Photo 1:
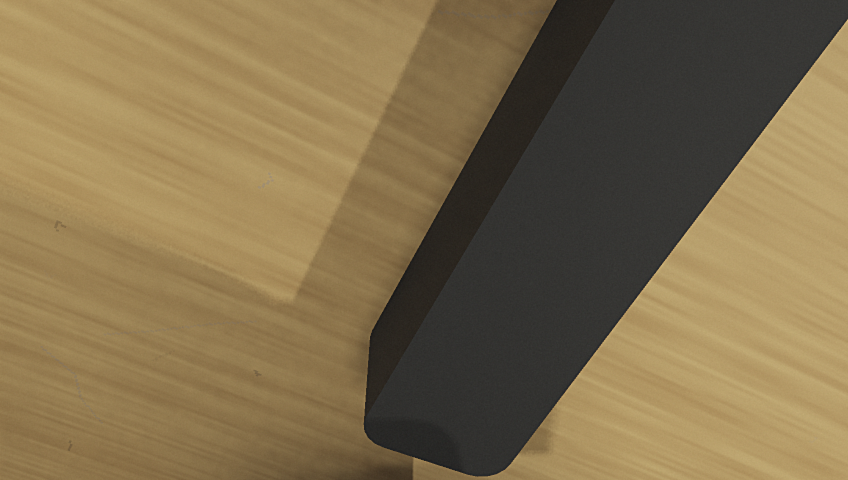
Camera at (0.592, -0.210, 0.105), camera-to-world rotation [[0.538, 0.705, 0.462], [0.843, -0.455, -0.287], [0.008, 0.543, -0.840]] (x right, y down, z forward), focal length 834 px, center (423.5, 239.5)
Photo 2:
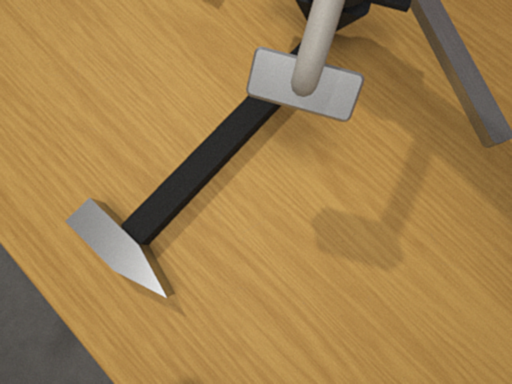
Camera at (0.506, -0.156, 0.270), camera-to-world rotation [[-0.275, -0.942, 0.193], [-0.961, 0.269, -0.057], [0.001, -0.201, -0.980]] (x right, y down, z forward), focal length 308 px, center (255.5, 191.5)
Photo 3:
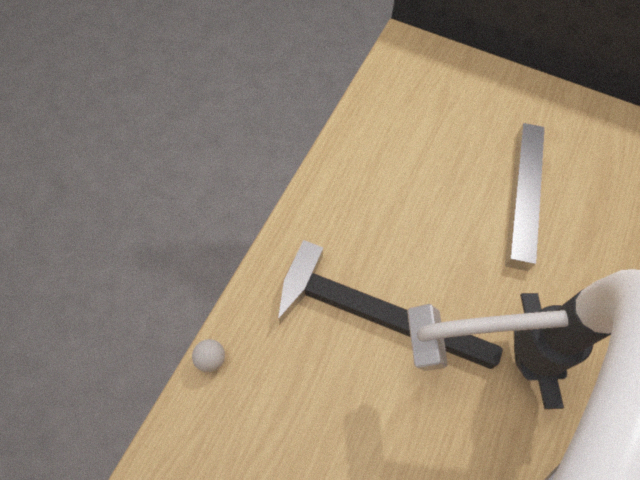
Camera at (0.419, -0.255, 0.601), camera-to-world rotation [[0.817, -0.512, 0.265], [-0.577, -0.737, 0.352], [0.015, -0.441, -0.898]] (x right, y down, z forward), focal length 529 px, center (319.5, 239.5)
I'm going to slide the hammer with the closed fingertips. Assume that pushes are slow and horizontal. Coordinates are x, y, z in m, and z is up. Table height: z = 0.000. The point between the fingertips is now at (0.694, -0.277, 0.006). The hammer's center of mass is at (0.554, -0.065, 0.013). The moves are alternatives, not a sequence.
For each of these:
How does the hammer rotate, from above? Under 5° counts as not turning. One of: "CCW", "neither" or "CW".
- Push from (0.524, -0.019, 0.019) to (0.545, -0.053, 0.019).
neither
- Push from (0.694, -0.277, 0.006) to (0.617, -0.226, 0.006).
CW
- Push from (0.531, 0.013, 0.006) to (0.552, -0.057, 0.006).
neither
